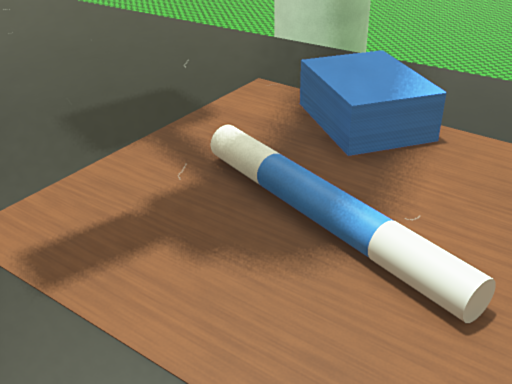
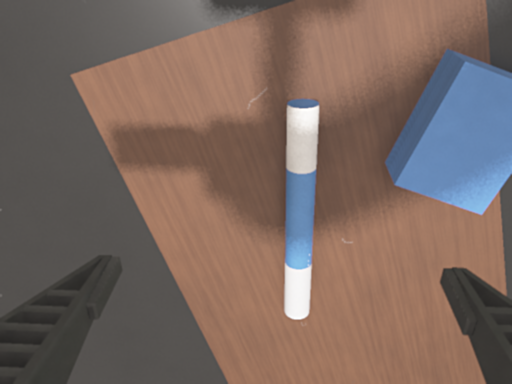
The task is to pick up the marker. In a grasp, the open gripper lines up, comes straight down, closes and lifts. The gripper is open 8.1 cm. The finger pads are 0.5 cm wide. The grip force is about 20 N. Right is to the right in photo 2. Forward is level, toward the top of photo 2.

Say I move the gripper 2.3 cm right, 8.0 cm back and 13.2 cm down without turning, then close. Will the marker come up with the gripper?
Yes
